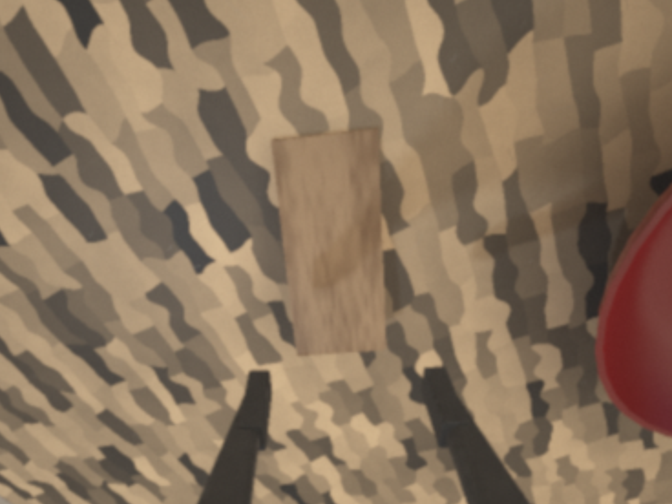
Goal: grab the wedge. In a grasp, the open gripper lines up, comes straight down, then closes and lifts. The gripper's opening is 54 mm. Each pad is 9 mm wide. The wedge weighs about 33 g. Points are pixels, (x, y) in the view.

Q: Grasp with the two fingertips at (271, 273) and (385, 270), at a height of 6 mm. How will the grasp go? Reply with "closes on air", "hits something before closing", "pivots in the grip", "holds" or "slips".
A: holds
